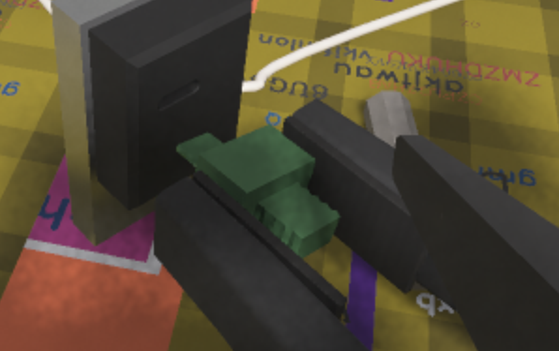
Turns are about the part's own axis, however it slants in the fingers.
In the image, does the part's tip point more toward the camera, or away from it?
away
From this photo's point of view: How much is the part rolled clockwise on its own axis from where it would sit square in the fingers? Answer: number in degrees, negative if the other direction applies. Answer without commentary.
11.2
